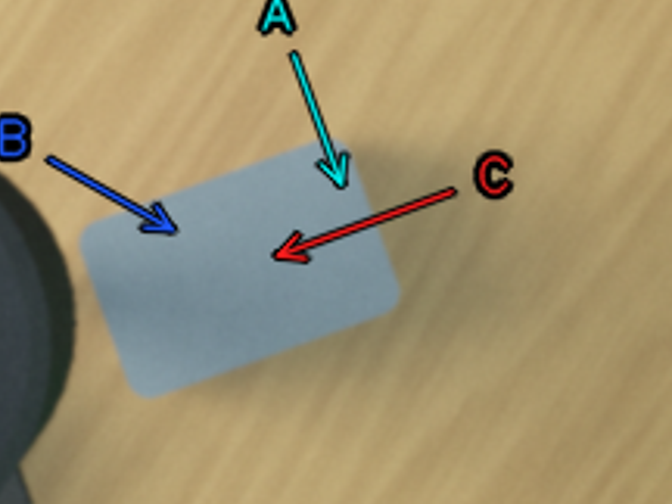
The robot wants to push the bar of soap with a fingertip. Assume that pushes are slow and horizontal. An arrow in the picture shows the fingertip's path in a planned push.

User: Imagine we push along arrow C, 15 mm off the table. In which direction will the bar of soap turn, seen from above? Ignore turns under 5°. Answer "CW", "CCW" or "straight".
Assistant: straight
